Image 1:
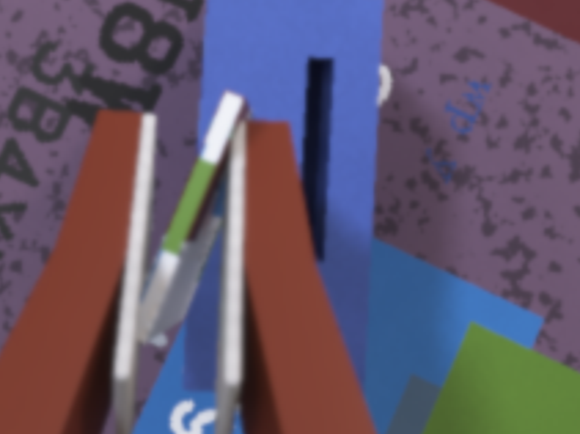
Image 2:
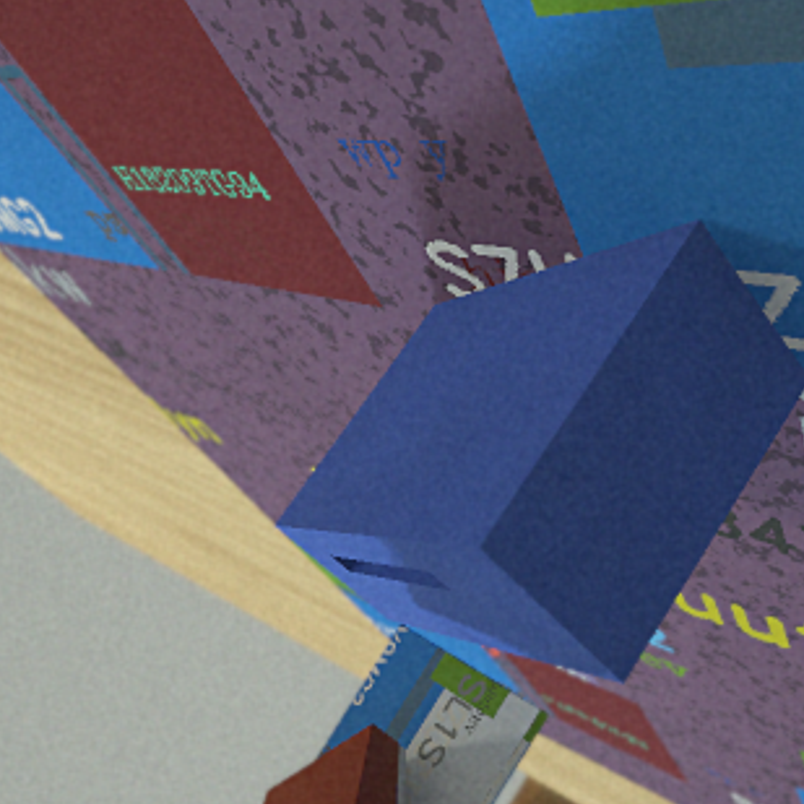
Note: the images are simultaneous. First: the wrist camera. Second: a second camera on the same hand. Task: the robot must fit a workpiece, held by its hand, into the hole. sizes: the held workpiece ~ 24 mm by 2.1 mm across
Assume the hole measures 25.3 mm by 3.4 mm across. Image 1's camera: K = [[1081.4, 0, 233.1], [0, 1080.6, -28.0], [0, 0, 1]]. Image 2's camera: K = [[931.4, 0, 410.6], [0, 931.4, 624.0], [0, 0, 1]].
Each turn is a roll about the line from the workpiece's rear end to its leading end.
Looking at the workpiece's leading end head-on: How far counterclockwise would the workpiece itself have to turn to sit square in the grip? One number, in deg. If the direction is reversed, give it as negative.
-19
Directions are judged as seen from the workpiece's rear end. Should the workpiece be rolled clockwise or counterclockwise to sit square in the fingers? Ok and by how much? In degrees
Counterclockwise, 19°
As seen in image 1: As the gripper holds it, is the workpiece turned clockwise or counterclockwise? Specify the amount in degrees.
Clockwise, 19°
